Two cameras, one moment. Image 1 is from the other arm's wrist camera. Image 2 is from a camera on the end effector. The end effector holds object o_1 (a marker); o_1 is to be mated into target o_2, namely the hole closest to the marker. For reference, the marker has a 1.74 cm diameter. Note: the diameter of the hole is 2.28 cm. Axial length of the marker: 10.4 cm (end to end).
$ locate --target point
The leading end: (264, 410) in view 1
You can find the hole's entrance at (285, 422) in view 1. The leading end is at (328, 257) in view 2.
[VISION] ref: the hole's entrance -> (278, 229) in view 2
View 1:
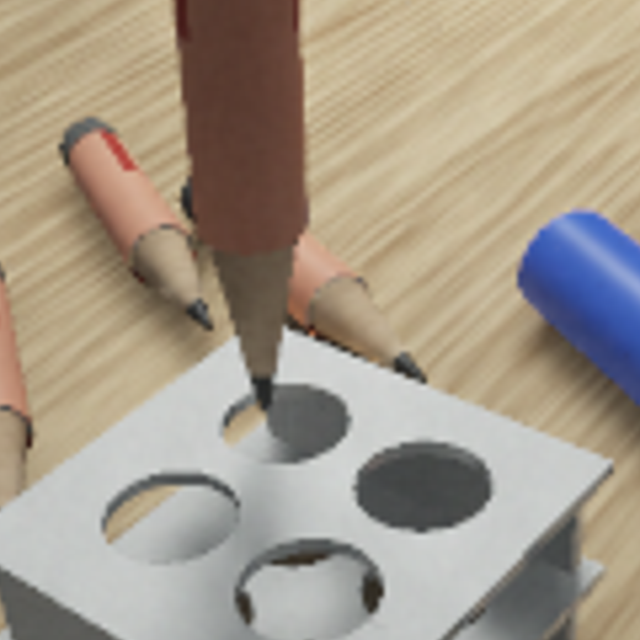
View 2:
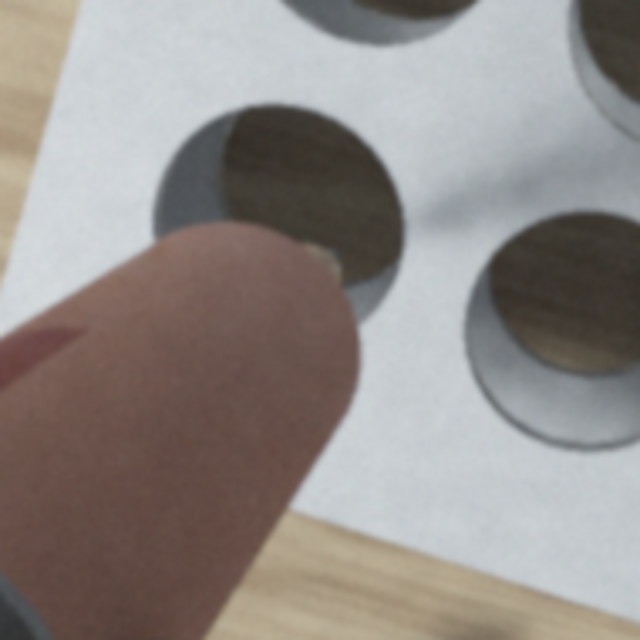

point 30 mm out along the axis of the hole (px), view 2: (196, 312)
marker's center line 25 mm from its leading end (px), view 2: (266, 317)
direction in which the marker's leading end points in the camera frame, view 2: [0.00, -0.16, 0.99]
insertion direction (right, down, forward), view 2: [0.00, -0.21, 0.98]
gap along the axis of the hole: 6.7 mm
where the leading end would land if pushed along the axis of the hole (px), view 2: (341, 240)
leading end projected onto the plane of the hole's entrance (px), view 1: (268, 441)
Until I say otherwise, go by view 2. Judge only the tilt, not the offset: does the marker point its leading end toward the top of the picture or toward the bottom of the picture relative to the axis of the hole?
down
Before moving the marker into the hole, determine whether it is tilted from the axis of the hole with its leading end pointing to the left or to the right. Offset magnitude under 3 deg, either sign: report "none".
none
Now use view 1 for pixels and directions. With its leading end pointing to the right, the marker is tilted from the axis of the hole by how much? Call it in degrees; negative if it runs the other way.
-2
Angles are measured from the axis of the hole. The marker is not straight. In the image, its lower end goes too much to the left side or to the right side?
left
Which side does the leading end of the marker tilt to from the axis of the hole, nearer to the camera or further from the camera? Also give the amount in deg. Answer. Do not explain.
1 deg further
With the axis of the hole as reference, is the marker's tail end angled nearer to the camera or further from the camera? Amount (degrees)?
1 deg nearer
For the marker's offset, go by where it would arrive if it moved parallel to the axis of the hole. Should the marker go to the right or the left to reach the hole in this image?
The right
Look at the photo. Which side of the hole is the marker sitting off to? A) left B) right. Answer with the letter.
A
